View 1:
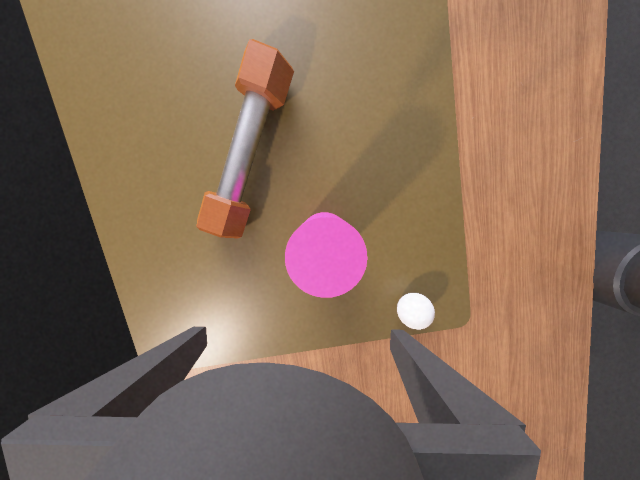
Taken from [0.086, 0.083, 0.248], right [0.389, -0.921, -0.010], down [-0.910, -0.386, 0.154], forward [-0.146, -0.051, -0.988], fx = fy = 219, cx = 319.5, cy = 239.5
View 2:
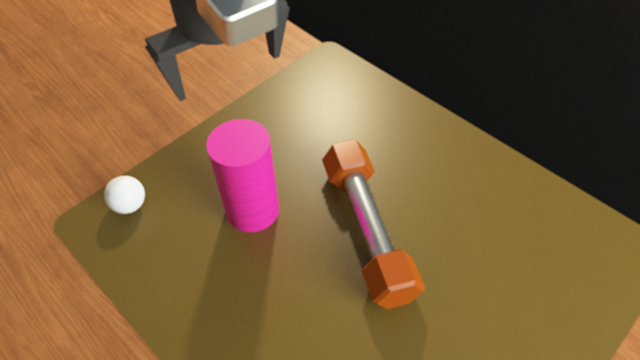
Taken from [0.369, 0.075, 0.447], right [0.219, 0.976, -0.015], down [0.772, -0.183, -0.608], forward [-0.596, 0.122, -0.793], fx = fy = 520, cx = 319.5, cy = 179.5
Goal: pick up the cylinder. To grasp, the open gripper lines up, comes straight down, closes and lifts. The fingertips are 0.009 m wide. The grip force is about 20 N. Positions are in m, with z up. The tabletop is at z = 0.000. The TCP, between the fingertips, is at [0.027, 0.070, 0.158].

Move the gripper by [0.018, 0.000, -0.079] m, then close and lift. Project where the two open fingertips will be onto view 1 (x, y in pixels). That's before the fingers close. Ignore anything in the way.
[265, 258] and [369, 259]

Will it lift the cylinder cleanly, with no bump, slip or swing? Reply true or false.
true
